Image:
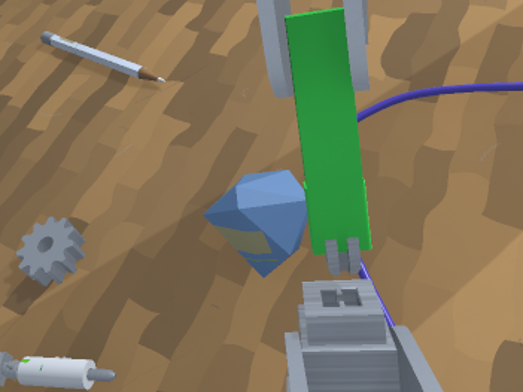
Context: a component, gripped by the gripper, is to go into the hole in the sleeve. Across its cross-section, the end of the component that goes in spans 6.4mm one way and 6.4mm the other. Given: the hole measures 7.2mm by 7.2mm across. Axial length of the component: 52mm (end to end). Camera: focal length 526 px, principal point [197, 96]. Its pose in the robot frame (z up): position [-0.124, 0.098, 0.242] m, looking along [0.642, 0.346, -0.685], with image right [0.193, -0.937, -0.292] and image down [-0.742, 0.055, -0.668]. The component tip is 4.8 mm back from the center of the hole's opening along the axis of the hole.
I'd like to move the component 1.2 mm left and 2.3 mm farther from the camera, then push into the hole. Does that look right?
Not yet. That move goes the wrong way. Swing the component's rear end 7.0 degrees farther from the camera, pivoting on its tip. Roll it 2.0 degrees clockwise, as seen from its rear end. Move the component 1.2 mm left and 2.3 mm closer to the camera. Then slide it straight in.
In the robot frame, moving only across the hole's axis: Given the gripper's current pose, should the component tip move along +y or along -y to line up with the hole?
+y
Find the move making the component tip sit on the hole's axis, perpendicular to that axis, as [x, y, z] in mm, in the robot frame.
[-1.9, 0.9, 1.6]
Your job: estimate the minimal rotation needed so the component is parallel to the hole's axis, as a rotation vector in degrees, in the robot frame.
[0, 7, 0]
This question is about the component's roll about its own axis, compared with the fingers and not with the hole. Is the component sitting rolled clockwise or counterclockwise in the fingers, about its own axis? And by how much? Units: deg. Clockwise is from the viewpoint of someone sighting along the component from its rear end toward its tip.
counterclockwise, 11.1 degrees
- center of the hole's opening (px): [339, 296]
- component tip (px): [343, 268]
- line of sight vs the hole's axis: 62.8 degrees
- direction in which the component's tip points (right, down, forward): [0.16, 0.96, 0.21]
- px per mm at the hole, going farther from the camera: 2.4
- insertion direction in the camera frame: [0.11, 0.99, 0.10]
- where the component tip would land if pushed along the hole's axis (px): [345, 291]
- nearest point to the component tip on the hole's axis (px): [337, 273]
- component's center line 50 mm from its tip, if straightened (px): [321, 23]
